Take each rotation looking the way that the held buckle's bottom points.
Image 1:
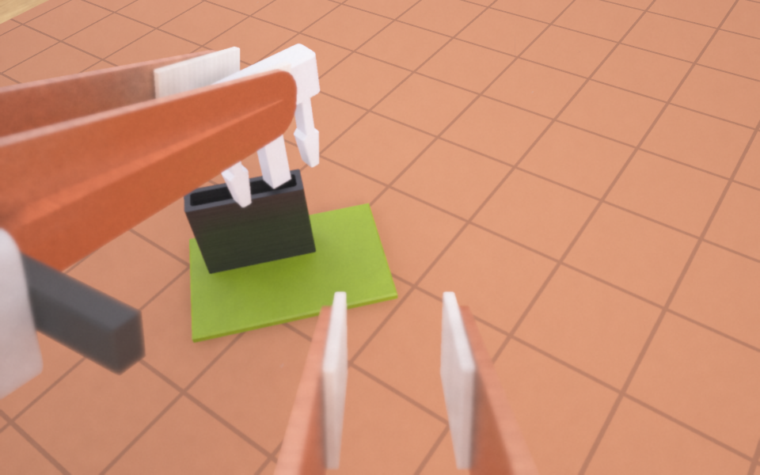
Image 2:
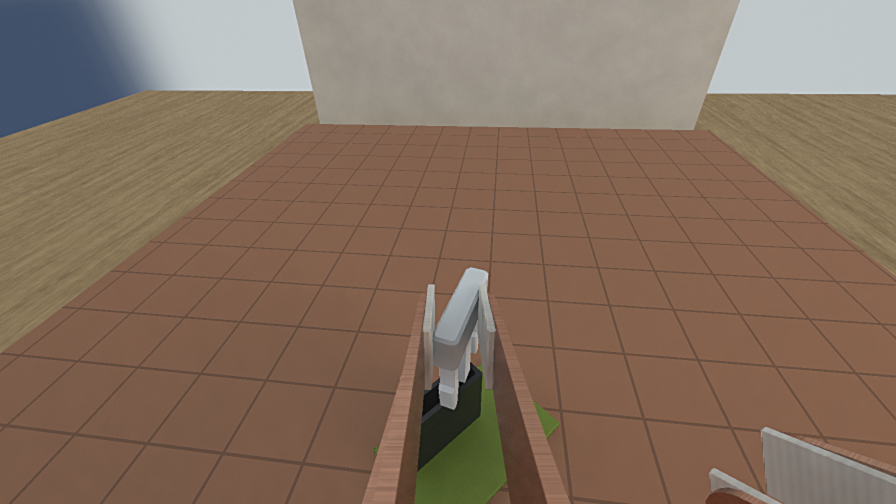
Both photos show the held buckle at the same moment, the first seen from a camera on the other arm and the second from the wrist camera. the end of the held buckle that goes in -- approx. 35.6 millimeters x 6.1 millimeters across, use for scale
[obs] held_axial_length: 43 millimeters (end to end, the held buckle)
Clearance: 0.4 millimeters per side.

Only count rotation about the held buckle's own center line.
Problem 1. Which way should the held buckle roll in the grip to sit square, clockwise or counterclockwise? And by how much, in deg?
counterclockwise, 20°
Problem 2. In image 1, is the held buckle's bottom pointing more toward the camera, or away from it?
away
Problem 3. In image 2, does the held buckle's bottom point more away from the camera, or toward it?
away
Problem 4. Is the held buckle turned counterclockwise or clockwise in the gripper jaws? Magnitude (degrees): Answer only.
clockwise, 20°
